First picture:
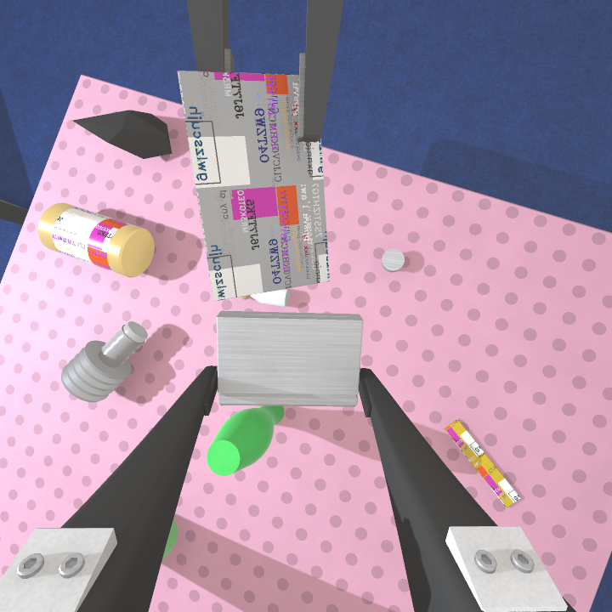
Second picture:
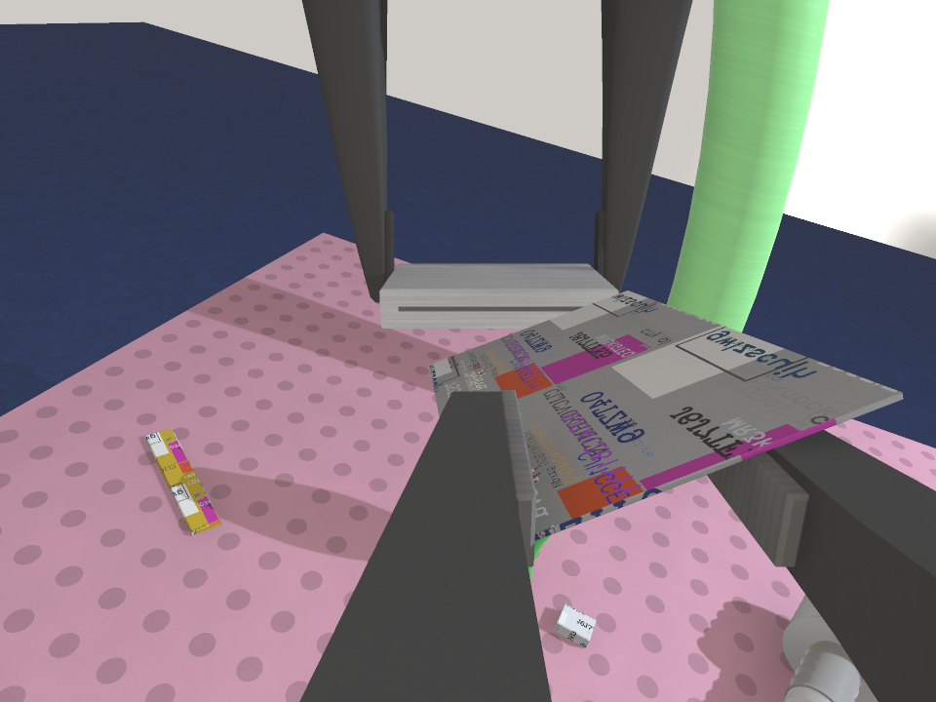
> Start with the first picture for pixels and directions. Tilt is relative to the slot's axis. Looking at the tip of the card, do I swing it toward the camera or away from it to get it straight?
Toward

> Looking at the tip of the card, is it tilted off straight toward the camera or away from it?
Away

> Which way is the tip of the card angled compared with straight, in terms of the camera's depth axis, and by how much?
Away from the camera, 4.0°

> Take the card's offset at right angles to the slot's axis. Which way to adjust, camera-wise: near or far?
Near.

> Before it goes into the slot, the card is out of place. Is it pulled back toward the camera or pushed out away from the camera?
Pushed out

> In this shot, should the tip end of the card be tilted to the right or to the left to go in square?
It should be tilted to the left.

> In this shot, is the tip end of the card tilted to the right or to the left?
It's tilted to the right.

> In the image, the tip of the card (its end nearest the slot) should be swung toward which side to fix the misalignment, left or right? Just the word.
left

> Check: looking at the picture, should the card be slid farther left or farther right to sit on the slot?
Farther right

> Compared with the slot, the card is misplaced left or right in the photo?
Left
